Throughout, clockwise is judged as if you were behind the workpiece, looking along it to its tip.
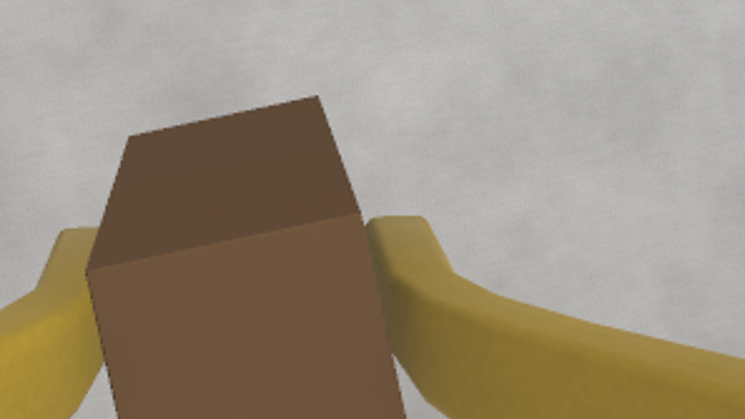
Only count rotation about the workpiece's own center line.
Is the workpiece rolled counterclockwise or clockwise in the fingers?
Counterclockwise
